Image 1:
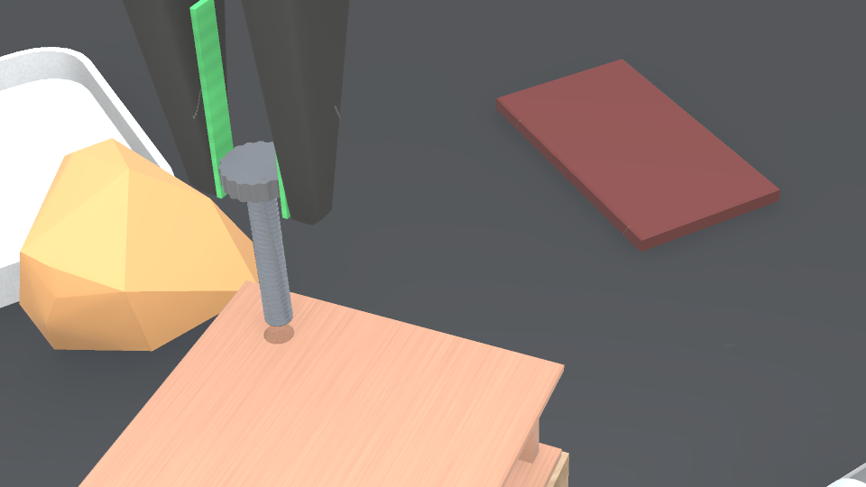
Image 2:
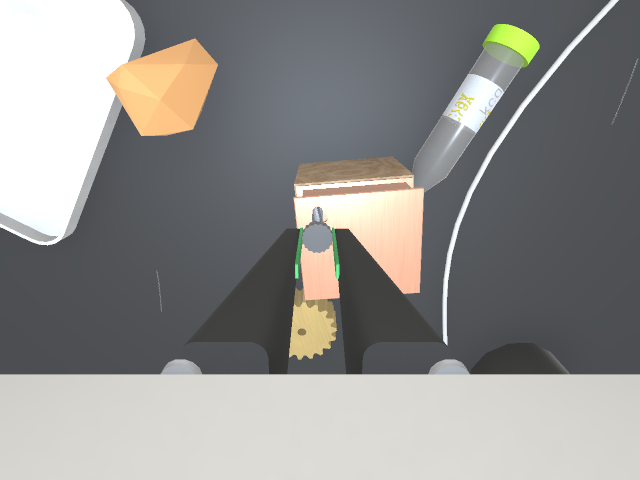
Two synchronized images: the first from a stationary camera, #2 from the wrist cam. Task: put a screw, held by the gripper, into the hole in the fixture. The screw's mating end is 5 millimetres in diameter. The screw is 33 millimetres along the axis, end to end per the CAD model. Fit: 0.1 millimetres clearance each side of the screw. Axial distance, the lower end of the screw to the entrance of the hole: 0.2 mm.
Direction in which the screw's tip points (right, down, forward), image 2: [0.00, -0.39, 0.92]
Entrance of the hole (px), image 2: (322, 217)
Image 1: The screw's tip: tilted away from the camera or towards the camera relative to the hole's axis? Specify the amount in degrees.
0.0°
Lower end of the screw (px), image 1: (278, 317)
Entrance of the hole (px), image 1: (279, 333)
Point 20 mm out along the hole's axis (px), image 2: (322, 233)
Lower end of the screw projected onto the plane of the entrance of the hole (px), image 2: (317, 211)
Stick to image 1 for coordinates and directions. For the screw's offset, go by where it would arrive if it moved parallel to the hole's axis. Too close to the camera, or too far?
Too far.
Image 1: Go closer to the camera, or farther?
Closer.
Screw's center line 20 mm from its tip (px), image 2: (317, 226)
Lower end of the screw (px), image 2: (317, 211)
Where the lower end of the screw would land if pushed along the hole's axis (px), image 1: (278, 318)
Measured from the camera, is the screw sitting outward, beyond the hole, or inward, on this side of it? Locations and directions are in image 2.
Inward
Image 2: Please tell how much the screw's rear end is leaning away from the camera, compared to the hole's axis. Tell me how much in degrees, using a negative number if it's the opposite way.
0.0
